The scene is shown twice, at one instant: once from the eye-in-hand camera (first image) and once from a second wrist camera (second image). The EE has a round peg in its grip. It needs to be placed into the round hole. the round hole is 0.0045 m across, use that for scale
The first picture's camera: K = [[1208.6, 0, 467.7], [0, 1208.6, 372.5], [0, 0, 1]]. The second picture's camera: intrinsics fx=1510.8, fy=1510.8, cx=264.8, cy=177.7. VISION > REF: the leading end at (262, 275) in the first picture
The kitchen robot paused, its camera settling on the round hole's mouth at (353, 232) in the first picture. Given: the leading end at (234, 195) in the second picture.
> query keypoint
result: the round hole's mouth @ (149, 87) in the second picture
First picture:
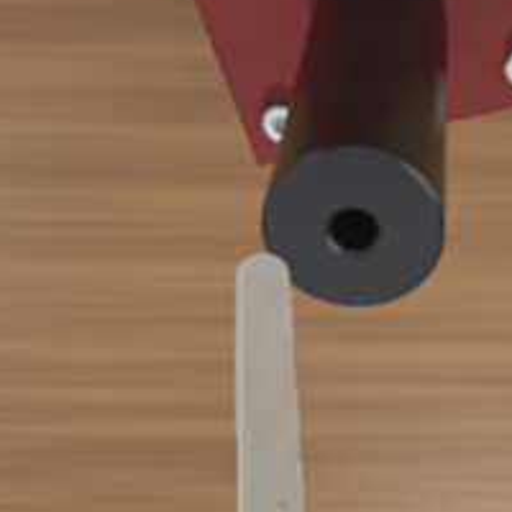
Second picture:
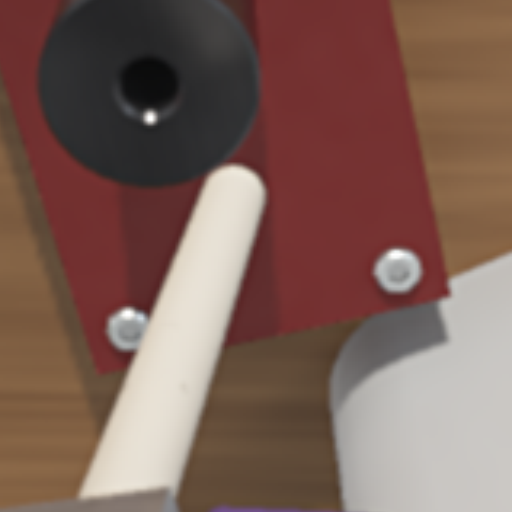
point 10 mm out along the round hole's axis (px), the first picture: (345, 293)
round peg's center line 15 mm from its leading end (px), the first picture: (267, 391)
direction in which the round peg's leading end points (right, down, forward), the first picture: [-0.15, -0.60, 0.78]
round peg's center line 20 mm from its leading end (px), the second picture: (185, 332)
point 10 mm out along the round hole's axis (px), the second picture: (142, 135)
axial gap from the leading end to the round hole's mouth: 12 mm
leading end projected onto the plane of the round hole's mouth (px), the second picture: (232, 129)
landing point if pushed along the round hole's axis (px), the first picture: (280, 200)

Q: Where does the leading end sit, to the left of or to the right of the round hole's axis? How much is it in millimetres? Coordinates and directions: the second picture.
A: right, 6 mm

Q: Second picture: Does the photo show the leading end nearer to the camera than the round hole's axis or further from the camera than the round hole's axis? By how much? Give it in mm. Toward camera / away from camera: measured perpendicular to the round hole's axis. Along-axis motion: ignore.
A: further, 3 mm

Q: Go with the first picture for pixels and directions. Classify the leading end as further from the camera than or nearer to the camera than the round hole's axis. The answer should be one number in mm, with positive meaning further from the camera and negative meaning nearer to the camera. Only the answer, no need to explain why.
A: -2

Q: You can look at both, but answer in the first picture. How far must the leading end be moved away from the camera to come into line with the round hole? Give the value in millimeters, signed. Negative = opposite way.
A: +2
